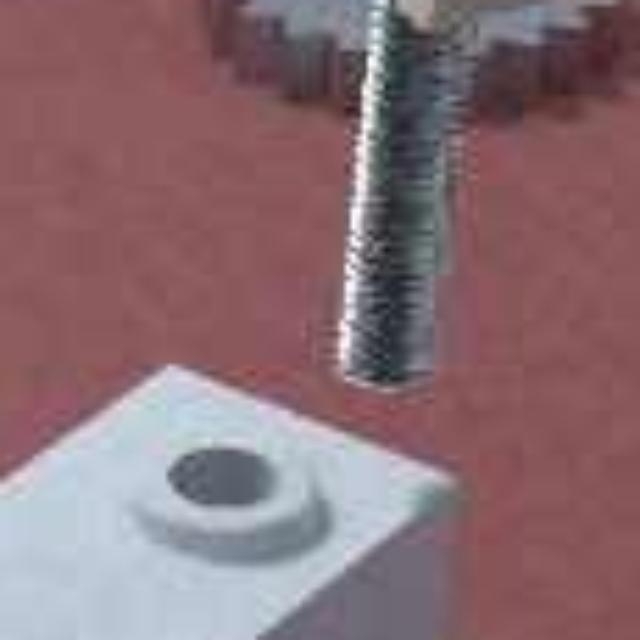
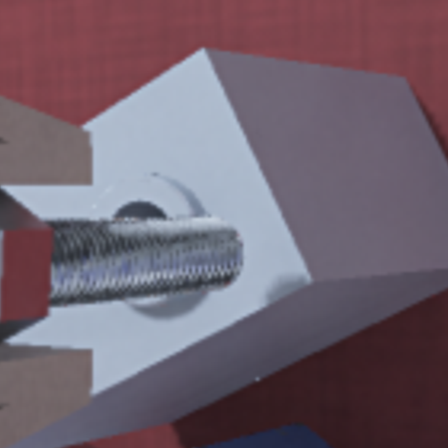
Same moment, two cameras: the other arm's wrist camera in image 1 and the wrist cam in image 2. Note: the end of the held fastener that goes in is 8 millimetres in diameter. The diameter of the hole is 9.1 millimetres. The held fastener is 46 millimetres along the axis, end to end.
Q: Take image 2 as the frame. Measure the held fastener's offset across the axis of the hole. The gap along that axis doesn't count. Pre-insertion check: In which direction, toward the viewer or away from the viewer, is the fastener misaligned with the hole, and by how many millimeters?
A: Toward the viewer, 13.1 mm

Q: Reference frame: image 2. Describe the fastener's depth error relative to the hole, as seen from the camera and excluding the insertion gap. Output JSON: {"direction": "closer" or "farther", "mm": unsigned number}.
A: {"direction": "closer", "mm": 13.1}

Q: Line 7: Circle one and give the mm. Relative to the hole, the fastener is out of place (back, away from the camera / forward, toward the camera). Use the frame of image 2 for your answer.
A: Forward, toward the camera, 13.1 mm

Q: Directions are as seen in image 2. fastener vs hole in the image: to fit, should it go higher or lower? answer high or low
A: high

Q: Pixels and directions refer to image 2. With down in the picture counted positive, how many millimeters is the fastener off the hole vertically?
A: 1.8 mm

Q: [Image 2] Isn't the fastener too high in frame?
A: No
